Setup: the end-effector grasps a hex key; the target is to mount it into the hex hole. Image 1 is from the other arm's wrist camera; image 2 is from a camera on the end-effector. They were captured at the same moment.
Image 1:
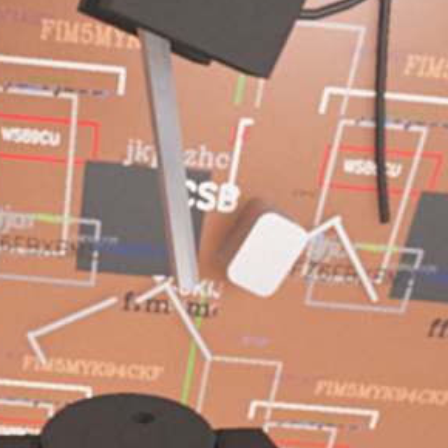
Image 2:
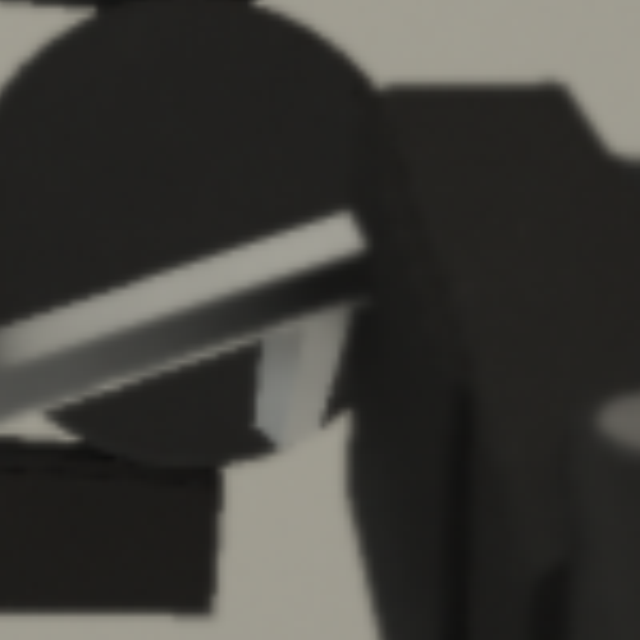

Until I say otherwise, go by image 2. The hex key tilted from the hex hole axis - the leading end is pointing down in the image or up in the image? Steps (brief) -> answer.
Leading end at x=288, y=413
50 mm back along its center line: x=313, y=281
If it were straight, that would be at x=376, y=479
The difference has a component of 196.9 px up in the image
At about 21.53 px/mm, that's 196.9 / 21.53 = 9.1 mm
Its rear end leans asin(9.1 / 50) = 10° that way, so its leading end points down in the image
Final answer: Down

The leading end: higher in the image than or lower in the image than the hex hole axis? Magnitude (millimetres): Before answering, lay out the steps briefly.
Leading end at x=288, y=413, hex hole at x=250, y=282
Gap along the axis ≈ 27.0 mm
Pushed straight in, it lands at x=258, y=390
Its miss has a component of 107.9 px down in the image
Scale that way ≈ 14.07 px/mm
Offset = 107.9 / 14.07 = 7.7 mm
Final answer: Lower, 7.7 mm
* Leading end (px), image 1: x=186, y=285
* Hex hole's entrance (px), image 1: x=142, y=417
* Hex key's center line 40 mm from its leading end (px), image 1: x=155, y=50
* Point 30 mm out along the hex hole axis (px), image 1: x=146, y=272
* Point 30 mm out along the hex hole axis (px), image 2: x=284, y=291
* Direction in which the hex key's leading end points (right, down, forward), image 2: [0.09, 0.25, 0.96]
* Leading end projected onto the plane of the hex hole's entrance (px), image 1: x=180, y=414
